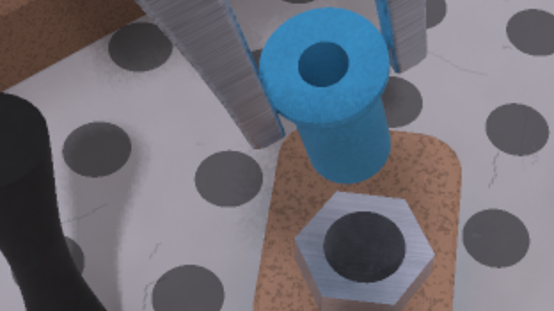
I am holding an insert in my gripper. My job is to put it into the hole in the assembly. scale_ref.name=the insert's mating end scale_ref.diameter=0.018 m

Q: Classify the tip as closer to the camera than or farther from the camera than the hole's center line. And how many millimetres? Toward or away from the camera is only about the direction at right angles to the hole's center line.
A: farther, 10 mm
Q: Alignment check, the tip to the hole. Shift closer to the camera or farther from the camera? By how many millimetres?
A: closer, 10 mm
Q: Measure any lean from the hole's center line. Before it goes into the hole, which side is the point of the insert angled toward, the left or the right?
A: It's angled toward the right.
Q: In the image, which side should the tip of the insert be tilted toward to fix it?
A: Left
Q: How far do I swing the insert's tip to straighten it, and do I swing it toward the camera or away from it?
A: 10°, toward the camera
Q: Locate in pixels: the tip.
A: (349, 145)
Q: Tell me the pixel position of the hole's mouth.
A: (364, 246)
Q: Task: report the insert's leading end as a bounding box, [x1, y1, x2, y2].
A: [307, 107, 390, 183]
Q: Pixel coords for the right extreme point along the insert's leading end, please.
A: (390, 145)
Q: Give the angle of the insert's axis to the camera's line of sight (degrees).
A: 27 degrees
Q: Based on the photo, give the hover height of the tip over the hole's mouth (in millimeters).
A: 25 mm
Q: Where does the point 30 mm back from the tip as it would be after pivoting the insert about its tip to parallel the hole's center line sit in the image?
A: (355, 53)
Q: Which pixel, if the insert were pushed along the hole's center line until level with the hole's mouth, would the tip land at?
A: (345, 206)
